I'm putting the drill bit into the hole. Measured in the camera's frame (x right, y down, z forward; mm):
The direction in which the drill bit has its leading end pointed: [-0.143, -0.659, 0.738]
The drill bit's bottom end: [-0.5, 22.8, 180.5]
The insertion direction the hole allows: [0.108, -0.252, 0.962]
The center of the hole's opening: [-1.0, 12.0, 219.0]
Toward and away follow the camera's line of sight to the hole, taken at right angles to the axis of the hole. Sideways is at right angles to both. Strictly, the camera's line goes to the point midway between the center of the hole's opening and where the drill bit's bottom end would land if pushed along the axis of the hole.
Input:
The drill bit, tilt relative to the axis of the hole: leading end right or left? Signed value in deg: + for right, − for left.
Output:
-21
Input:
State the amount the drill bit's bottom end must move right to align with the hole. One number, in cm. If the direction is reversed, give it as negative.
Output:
-0.47
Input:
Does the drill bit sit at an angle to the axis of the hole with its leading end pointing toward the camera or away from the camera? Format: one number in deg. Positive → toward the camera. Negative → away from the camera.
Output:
23
